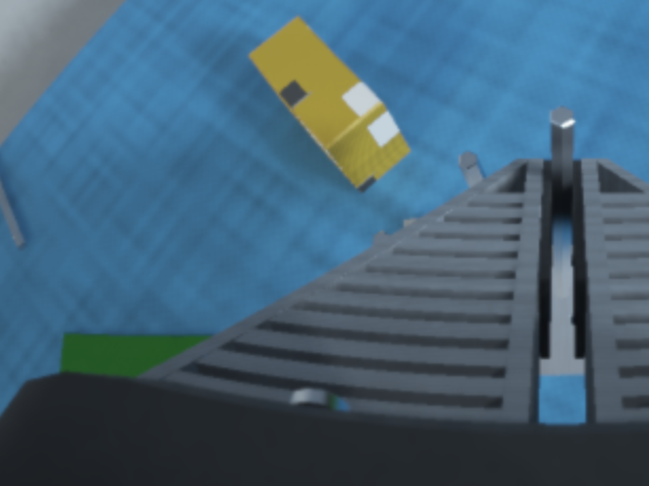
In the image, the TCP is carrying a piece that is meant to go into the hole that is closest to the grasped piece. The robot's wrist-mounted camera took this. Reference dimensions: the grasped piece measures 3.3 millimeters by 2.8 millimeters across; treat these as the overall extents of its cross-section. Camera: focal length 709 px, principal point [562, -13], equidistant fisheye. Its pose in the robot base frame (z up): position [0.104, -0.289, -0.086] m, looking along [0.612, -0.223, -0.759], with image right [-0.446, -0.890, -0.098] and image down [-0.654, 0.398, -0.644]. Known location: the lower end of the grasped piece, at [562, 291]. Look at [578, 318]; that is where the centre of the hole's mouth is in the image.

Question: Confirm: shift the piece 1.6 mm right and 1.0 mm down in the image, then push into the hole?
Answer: No. Swing the piece's top 6° left and 7° down in the image, pivoting on its leading end. Then make that move, and guide it straight in.
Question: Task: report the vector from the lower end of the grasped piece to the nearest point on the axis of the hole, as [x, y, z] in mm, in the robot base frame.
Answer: [-1.6, -1.0, 0.0]
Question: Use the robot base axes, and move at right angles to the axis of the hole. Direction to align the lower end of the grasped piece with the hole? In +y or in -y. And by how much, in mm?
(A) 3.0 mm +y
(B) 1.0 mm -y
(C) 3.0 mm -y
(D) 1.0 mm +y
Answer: B
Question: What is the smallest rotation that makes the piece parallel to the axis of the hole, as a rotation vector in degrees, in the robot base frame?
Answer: [-8, -4, 0]
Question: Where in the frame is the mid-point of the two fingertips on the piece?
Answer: [562, 196]
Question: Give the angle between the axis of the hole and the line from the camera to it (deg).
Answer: 14°
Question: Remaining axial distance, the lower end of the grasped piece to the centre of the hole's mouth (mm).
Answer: Hard to tell from nearly end-on: roughly 10 to 26 mm. A side view would help.
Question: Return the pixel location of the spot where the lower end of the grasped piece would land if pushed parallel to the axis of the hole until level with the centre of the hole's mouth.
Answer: [570, 314]
